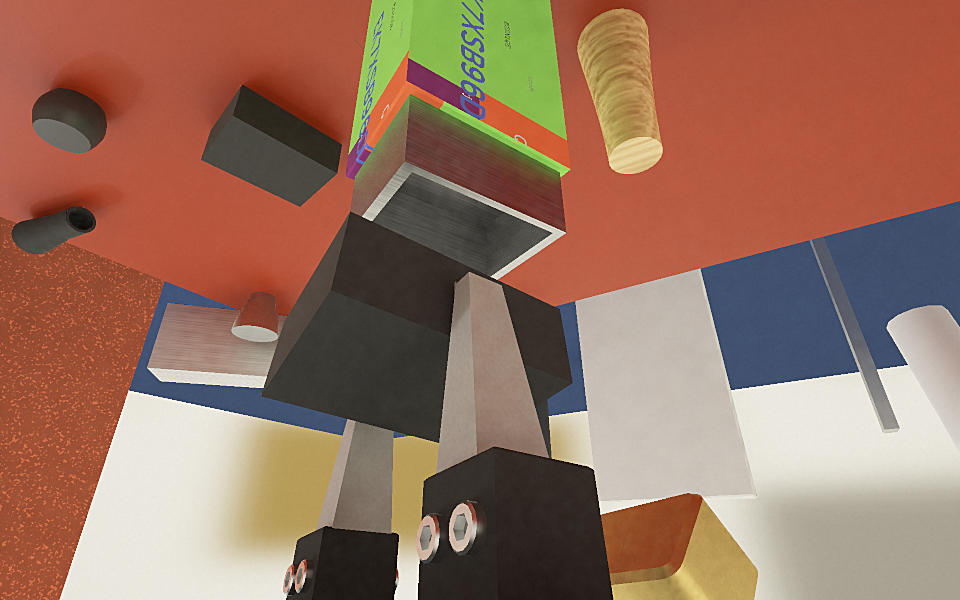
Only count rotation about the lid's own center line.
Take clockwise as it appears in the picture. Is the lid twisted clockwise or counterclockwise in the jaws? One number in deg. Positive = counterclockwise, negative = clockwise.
0

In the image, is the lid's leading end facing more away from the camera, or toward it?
Away

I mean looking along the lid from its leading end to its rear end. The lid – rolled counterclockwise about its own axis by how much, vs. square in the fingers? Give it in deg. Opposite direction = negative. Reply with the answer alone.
0
